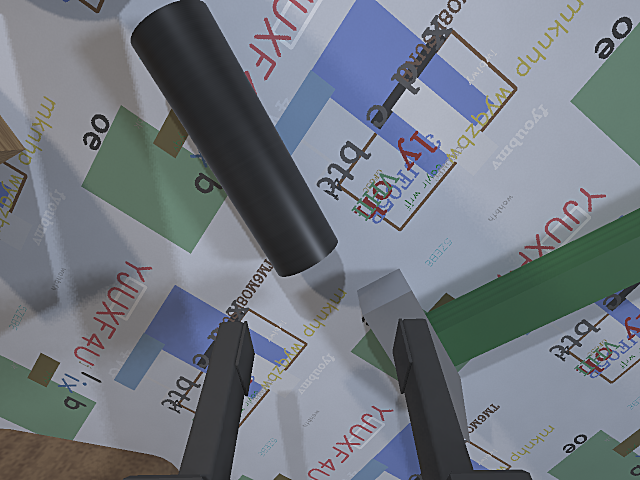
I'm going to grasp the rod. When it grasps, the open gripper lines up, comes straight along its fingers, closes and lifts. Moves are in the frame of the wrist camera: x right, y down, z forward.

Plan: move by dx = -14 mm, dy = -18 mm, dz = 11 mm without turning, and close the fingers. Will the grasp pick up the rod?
No.

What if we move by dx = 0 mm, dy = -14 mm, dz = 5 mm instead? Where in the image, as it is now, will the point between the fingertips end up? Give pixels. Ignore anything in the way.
(323, 298)

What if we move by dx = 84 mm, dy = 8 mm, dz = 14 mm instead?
(519, 345)
